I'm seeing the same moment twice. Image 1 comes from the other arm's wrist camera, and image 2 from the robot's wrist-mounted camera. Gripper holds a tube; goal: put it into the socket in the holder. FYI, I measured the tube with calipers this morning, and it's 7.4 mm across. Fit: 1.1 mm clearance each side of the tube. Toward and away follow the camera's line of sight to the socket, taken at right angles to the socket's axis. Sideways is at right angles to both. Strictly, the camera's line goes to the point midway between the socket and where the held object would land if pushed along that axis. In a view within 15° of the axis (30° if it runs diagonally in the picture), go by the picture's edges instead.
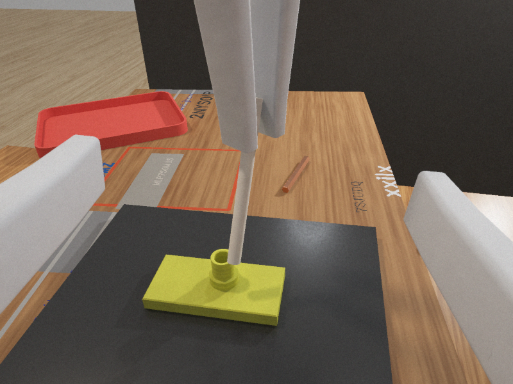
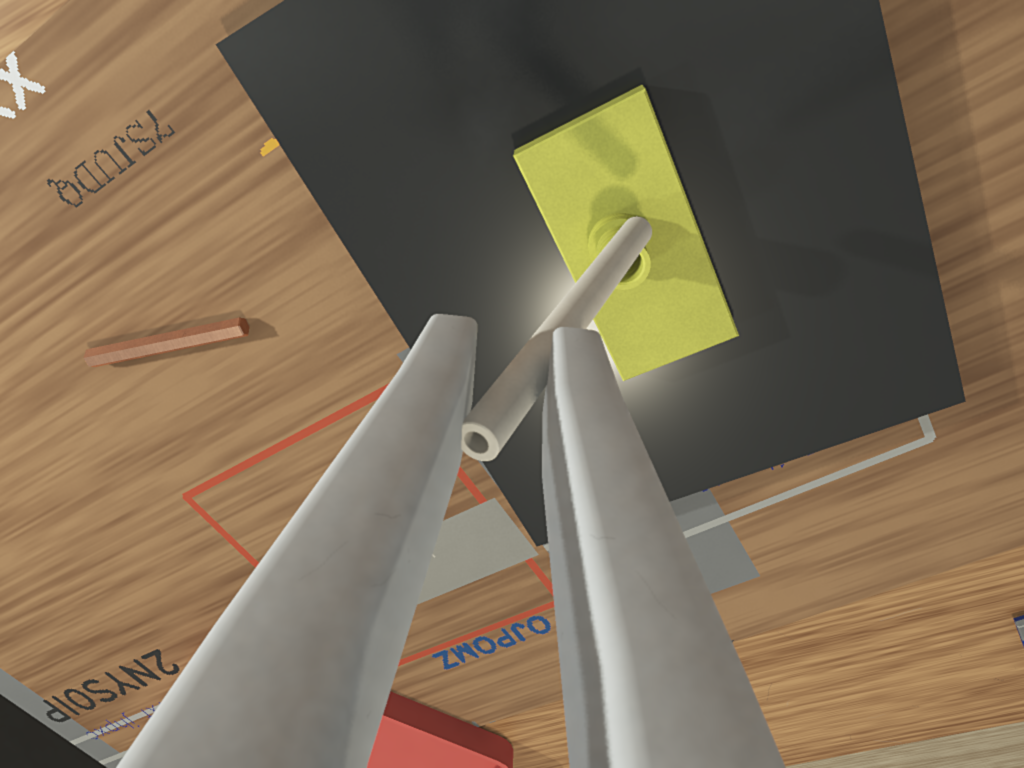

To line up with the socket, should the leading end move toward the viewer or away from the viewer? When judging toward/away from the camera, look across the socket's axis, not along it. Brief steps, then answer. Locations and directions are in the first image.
The first image: leading end at (233, 262), socket at (222, 256)
The second image: leading end at (637, 231), socket at (624, 266)
Let g be the gap along the axis, d the offset away from the first image's camera, and s the offset to the right in the first image
s ≈ 6.2 mm
In the first image it looks -3.6 mm out along the axis: 0.73 g + 0.68 d - 0.01 s = -3.6
In the second image it looks 5.1 mm across the axis (right is positive): -0.9 d - 0.43 s = 5.1
Solving: g = 3.2 mm, d = -8.6 mm
So: away
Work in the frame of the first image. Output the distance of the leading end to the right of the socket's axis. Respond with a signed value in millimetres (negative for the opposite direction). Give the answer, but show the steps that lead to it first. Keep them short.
Leading end at (233, 262), socket at (222, 256)
Gap along the axis ≈ 3.2 mm
Pushed straight in, it lands at (234, 266)
Its miss has a component of 11.0 px to the right
Scale that way ≈ 1.79 px/mm
Offset = 11.0 / 1.79 = 6.1 mm
So: 6.1
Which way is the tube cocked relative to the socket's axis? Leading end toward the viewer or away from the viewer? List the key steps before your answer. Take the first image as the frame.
If it were straight, the tube would be seen about 46° from end-on
It's seen about 66° from end-on
Its tail end leans 66 - 46 = 20° away from the viewer, so its leading end points toward the viewer
So: toward
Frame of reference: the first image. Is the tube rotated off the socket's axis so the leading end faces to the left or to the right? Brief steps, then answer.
Leading end at (233, 262)
50 mm back along its center line: (245, 173)
If it were straight, that would be at (228, 185)
The difference has a component of 19.4 px to the right
At about 2.0 px/mm, that's 19.4 / 2.0 = 9.7 mm
Its tail end leans asin(9.7 / 50) = 11° that way, so its leading end points to the left
So: left
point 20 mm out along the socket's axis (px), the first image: (219, 229)
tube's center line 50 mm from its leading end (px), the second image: (566, 323)
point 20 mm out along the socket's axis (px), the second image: (632, 296)
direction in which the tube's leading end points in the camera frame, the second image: [0.41, -0.53, 0.74]
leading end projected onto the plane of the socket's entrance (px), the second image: (636, 227)
